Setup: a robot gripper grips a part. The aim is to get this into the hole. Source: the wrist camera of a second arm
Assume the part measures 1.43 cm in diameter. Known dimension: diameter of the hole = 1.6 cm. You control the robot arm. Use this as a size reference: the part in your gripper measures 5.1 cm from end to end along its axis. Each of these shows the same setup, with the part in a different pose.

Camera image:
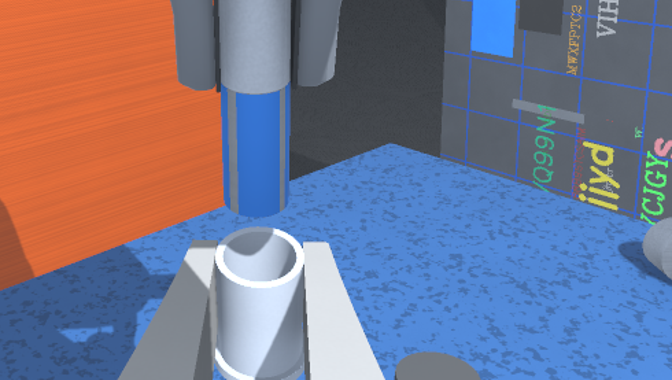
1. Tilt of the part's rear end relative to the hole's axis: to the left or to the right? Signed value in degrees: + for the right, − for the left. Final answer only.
-0.2
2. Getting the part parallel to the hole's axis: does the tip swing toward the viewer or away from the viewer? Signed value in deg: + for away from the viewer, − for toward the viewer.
3.8
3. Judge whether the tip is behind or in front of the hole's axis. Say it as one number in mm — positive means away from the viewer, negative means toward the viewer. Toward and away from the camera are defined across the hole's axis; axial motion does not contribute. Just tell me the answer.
6.1
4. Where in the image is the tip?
[256, 199]
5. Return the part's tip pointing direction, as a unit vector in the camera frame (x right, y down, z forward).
[0.04, 0.91, 0.40]

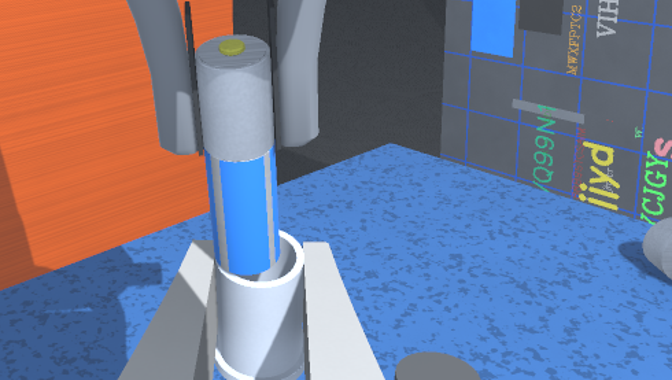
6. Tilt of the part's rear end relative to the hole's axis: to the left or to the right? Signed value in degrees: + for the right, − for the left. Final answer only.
-2.6
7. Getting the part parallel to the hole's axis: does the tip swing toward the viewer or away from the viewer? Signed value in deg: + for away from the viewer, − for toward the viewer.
-0.4
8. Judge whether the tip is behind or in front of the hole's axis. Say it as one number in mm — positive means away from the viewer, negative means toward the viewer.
-0.2
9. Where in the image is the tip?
[247, 253]
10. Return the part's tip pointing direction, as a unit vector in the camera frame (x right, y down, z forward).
[0.09, 0.88, 0.46]
